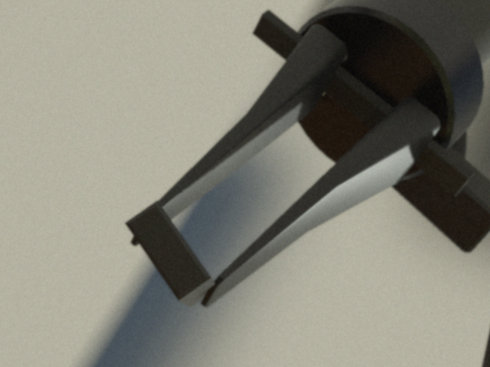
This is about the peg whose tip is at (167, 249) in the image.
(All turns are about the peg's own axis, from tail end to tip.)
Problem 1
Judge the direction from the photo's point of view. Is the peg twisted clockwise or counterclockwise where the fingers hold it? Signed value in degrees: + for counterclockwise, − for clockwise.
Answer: -14

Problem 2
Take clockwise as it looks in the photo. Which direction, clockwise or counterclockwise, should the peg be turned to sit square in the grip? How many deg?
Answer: Counterclockwise, 14°

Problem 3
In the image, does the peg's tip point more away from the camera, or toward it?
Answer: Toward

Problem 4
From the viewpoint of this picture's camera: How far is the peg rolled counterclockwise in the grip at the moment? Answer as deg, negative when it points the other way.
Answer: -14
